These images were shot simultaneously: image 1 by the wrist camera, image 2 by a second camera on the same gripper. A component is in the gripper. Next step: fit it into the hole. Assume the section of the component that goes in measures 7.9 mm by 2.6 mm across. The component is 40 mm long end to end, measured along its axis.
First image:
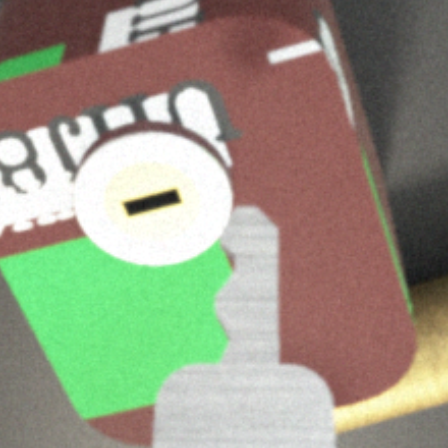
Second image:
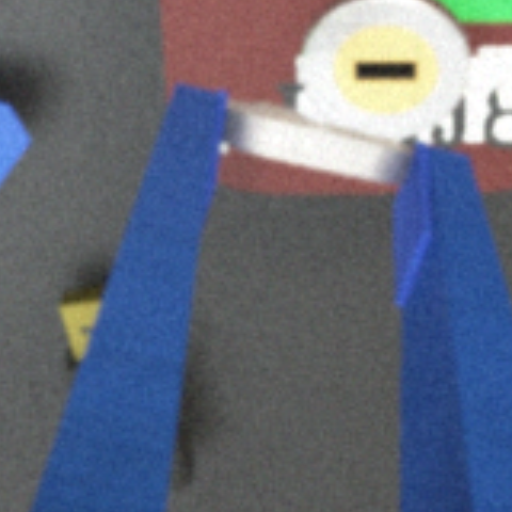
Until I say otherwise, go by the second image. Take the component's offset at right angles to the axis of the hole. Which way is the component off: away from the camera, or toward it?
away
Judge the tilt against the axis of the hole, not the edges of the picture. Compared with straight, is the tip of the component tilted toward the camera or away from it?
The tip is tilted 29° away from the camera.
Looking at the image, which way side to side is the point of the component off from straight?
Left
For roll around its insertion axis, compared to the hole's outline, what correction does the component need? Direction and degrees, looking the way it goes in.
Counterclockwise 16°
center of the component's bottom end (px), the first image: x=246, y=210
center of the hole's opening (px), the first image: x=152, y=202
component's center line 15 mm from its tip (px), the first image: x=245, y=325
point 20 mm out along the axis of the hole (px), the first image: x=141, y=299
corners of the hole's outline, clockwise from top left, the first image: x=119, y=201, x=177, y=186, x=184, y=203, x=127, y=218
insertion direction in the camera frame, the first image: [0.02, -0.49, 0.87]
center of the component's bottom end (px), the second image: x=276, y=116
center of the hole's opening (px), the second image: x=385, y=70
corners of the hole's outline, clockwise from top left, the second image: x=353, y=61, x=418, y=61, x=417, y=80, x=353, y=80
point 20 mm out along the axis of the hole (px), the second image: x=387, y=160
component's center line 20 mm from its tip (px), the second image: x=296, y=131
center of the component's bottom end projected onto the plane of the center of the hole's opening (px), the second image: x=279, y=77
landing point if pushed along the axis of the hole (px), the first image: x=245, y=171
